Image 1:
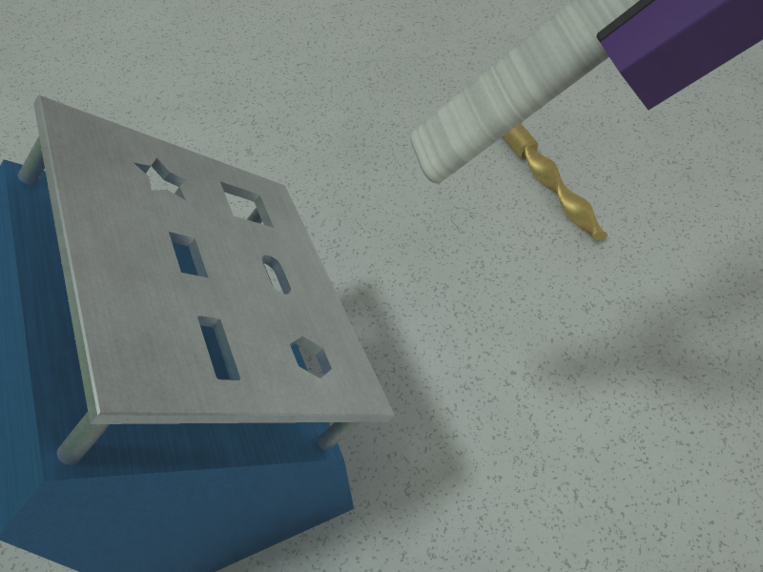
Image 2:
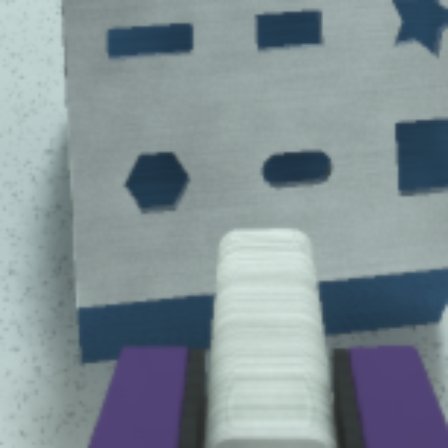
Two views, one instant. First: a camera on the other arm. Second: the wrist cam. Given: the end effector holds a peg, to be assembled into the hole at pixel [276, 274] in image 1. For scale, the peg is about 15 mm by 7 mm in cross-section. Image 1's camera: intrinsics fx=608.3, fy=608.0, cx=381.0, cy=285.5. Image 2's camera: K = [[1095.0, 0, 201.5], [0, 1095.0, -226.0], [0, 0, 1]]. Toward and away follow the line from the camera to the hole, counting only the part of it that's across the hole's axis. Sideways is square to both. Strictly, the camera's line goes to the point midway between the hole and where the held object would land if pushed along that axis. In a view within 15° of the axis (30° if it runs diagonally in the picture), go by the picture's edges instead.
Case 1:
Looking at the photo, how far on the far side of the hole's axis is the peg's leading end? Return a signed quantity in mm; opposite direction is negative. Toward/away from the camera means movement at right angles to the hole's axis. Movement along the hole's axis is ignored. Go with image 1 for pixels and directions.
-17.0
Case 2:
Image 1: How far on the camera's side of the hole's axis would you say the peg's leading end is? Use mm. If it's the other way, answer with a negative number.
17.0
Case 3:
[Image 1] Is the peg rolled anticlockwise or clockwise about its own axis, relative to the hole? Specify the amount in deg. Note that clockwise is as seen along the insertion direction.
clockwise, 2 degrees
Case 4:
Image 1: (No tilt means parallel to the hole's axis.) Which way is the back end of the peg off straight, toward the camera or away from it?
Toward the camera, by 6°.
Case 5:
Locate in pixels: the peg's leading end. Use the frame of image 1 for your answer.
(422, 159)
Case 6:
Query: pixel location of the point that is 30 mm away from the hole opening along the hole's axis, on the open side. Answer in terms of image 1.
(338, 204)
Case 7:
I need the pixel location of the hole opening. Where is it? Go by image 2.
(297, 169)
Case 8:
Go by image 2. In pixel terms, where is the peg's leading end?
(265, 249)
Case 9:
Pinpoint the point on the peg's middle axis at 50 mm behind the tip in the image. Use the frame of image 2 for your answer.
(270, 435)
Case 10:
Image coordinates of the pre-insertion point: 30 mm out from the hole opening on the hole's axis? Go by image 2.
(331, 218)
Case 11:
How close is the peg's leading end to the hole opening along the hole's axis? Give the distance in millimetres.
59.4 mm
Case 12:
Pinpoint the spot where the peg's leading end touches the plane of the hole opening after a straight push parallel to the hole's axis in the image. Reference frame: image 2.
(214, 143)
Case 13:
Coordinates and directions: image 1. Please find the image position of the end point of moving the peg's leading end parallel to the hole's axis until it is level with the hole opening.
(276, 317)
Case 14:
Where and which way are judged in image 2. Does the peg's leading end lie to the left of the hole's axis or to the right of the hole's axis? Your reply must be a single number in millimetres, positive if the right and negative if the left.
-12.2
